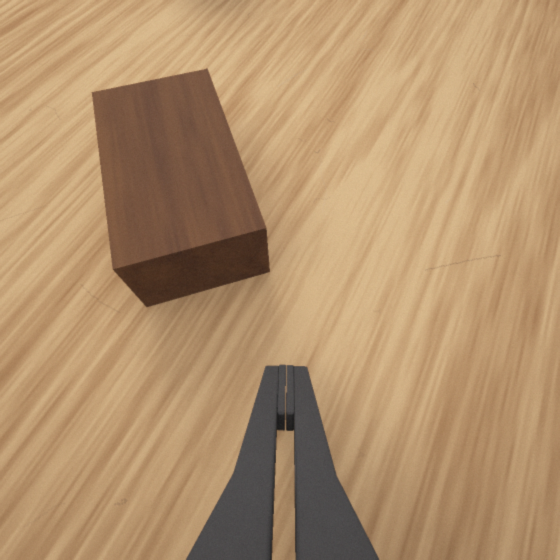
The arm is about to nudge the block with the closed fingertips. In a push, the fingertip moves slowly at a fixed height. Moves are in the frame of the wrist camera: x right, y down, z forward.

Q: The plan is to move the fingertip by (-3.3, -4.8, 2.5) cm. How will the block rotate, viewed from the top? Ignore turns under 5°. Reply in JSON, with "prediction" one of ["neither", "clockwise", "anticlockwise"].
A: {"prediction": "neither"}
